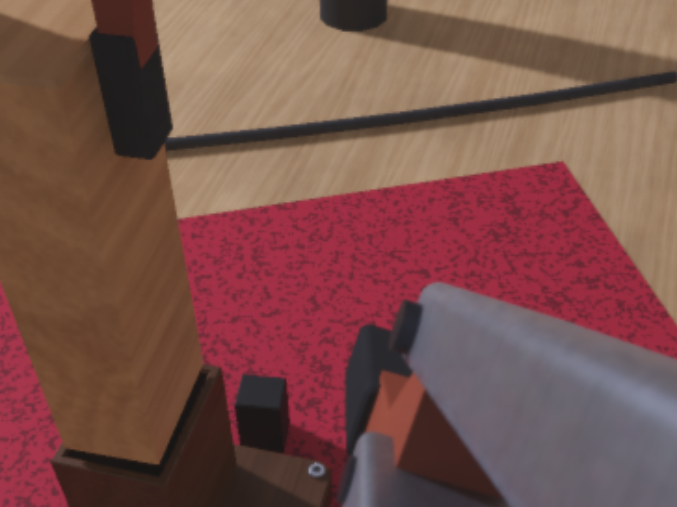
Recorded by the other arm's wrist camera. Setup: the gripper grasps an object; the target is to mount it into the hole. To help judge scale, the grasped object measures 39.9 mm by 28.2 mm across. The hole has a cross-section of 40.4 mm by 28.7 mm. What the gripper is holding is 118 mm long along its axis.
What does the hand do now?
It's lined up and straight, so slide it straight in.
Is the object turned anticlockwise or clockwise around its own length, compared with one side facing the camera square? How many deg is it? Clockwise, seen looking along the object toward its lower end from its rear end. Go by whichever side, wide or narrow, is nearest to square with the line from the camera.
Clockwise, 32 degrees
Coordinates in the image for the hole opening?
(139, 411)
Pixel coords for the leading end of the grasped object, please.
(137, 406)
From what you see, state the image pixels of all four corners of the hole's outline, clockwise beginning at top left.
(122, 355), (207, 372), (158, 474), (65, 454)
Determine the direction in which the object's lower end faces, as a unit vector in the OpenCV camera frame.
[0.01, 0.67, 0.75]
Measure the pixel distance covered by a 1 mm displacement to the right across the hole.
3.4
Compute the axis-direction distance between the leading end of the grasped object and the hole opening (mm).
3 mm
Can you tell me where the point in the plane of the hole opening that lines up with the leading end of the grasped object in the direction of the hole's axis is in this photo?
(139, 411)
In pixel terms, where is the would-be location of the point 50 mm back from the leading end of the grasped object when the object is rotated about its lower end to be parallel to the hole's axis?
(103, 280)
